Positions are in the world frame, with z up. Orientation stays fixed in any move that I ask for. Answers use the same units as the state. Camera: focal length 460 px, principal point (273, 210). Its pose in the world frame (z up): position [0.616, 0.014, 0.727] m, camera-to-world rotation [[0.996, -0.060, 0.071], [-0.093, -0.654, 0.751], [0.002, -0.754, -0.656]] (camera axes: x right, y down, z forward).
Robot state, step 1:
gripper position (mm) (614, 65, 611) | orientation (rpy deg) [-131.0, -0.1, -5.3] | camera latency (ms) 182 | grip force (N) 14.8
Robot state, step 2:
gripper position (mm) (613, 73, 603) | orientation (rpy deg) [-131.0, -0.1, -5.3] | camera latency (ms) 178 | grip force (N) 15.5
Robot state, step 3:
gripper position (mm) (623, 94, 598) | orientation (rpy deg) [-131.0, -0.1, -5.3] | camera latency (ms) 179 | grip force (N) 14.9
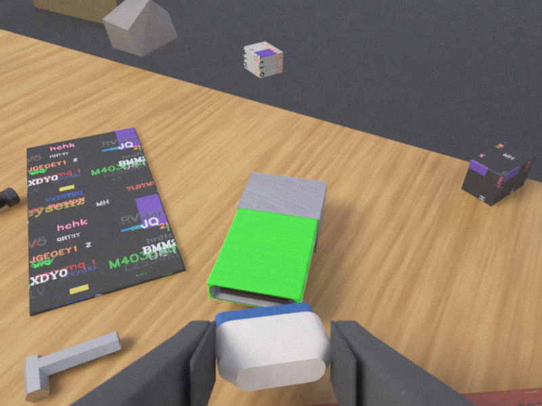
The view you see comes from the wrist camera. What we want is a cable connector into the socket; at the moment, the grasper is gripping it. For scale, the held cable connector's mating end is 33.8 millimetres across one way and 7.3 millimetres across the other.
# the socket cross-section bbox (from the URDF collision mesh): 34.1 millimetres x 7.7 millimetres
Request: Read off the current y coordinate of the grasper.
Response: 94

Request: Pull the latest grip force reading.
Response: 14.9 N

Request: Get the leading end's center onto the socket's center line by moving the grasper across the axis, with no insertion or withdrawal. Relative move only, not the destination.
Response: (-7, 2, -10)
